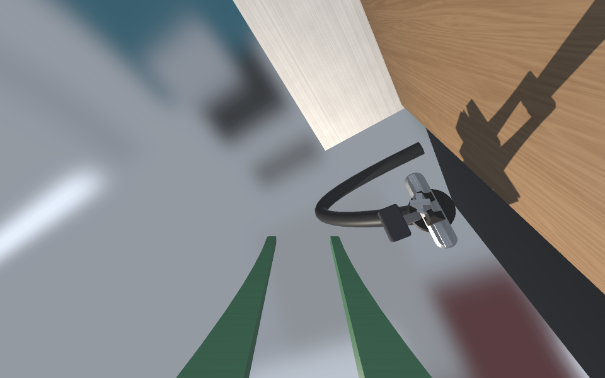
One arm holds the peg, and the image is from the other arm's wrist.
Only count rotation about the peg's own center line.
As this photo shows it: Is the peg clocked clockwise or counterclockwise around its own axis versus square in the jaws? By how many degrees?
22.1° clockwise
